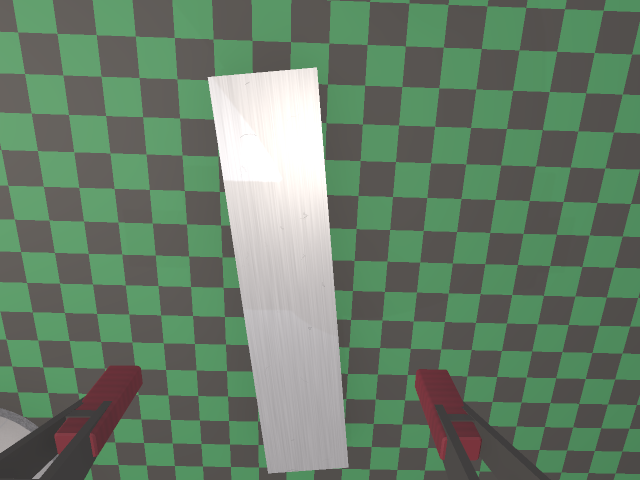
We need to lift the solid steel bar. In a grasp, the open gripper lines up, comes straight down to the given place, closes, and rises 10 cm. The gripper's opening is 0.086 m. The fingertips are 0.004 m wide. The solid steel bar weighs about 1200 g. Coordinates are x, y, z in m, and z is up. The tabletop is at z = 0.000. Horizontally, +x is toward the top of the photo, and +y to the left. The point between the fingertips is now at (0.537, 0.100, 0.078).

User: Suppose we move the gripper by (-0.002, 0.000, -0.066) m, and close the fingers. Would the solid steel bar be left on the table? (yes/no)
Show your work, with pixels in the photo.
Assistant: Open fingertips: (197, 293) and (382, 295)
Their height above the table: 0.012 m
Way in: clear.
The fingers overlap it by 0.007 m from their tips.
Width at the pads: 0.042 m
Once gripped, the pads press on it about 5° from head-on.
Weight: about 1200 g
Center of mass: (290, 293), 0.000 m horizontally from the middle of where it's gripped
The pads can hold that.
Answer: no

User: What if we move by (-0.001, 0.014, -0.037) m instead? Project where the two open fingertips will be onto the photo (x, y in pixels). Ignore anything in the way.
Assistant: (143, 320) and (359, 323)

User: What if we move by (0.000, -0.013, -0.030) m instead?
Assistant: (208, 327) and (431, 330)

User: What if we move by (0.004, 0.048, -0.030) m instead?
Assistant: (45, 316) and (272, 320)

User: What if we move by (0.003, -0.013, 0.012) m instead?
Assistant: (171, 391) and (470, 395)

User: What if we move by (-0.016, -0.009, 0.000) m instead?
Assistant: (176, 415) and (439, 418)

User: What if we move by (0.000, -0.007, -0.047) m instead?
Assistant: (203, 306) and (406, 309)

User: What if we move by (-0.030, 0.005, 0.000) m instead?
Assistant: (137, 451) and (393, 453)
